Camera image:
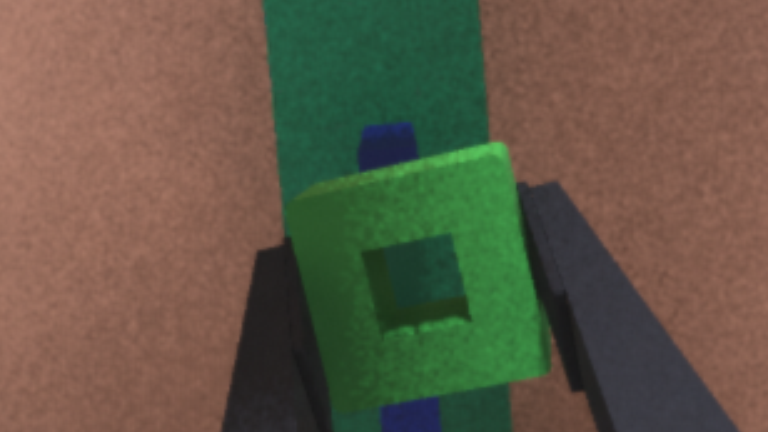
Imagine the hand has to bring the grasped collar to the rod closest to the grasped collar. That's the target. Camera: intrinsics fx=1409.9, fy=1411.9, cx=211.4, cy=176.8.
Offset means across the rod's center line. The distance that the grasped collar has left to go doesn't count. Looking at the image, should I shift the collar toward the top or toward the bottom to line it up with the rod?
Shift it toward the top of the image.
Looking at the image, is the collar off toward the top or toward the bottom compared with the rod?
It's off toward the bottom of the image.
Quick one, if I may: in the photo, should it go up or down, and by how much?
Up, 5 mm
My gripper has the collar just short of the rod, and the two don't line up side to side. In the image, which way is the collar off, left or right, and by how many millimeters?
Right, 4 mm
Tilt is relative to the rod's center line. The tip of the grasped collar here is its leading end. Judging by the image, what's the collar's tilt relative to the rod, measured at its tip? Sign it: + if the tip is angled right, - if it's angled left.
6°
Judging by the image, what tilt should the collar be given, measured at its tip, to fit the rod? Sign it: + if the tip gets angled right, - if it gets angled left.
-6°
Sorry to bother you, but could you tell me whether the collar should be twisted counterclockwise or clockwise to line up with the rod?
Clockwise
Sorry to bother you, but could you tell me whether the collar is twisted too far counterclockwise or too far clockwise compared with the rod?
Counterclockwise
